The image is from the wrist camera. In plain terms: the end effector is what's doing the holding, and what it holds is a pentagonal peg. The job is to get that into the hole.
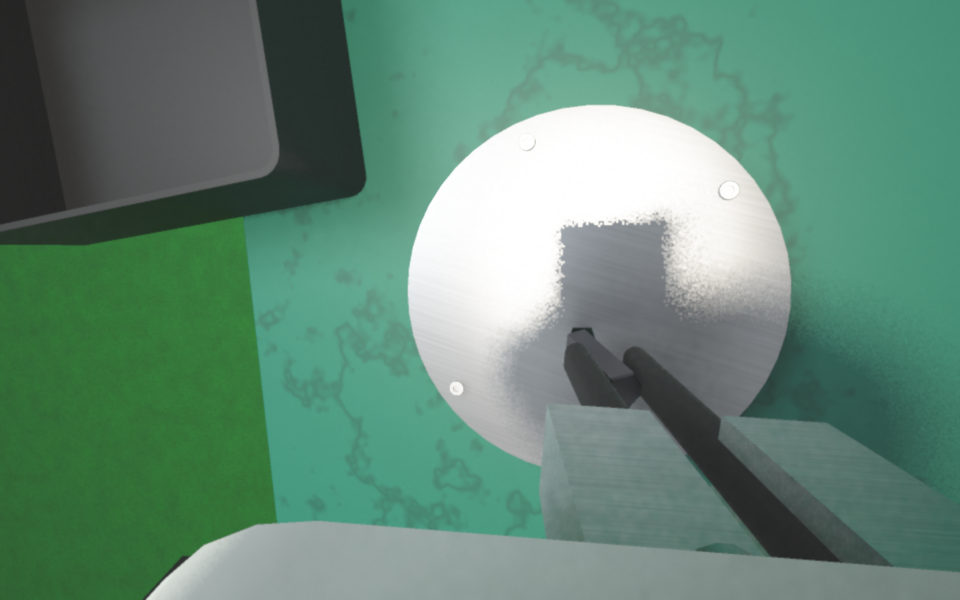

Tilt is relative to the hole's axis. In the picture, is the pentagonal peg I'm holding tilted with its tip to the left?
Yes
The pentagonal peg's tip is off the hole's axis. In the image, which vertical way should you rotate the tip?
Down
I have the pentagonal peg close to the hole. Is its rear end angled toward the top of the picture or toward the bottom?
Bottom
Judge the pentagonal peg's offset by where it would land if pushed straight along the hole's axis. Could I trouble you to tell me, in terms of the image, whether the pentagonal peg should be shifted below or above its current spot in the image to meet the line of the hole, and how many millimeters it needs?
Below, 2.5 mm
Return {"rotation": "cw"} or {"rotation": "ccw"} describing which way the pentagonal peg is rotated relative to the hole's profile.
{"rotation": "ccw"}
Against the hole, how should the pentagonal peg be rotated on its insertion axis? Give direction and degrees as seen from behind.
Clockwise 12°
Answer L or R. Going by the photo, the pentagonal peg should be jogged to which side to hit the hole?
R
